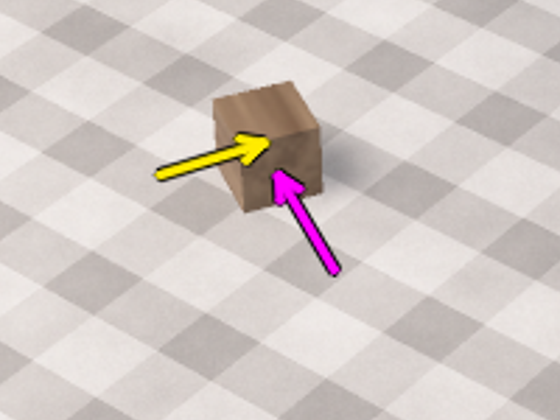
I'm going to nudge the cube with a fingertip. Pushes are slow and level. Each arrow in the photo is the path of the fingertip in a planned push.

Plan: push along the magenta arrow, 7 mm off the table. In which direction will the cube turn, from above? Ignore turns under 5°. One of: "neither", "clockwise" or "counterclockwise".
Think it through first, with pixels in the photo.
The push goes from (334, 270) to (278, 175).
In the photo, it goes mostly up.
The center of mass is at (267, 146). Projected to the push's height, it's at (268, 158).
The push's line passes through the center of mass.
Pushing up, through the center of mass, slides it with almost no turn.
Answer: neither
